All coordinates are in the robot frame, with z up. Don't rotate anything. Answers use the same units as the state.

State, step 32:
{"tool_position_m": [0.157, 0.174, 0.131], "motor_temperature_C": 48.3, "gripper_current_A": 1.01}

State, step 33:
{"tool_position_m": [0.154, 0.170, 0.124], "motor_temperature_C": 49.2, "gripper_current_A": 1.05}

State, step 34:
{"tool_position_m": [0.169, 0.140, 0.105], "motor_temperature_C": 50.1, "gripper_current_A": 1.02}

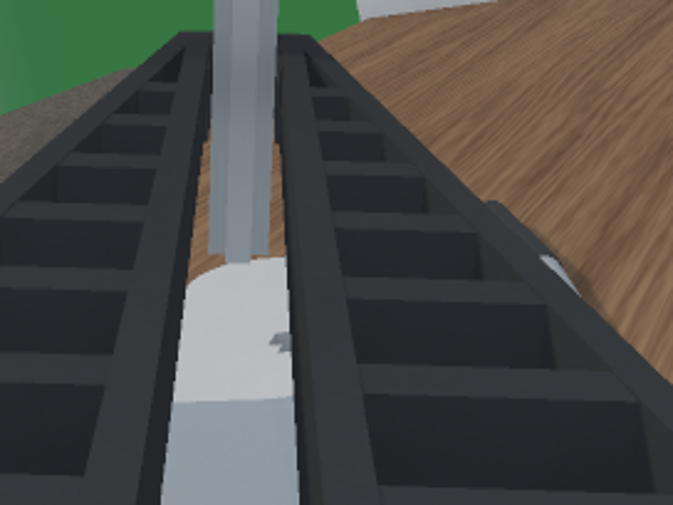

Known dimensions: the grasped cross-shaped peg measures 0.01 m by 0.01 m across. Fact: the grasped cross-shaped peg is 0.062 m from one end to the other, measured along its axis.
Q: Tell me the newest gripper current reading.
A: 1.02 A
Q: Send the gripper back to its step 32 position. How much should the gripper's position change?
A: [-0.012, 0.034, 0.026]
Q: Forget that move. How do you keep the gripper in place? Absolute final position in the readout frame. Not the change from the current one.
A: [0.169, 0.140, 0.105]
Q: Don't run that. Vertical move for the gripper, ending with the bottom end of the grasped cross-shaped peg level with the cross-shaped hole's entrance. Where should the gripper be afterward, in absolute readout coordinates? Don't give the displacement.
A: [0.169, 0.140, 0.080]
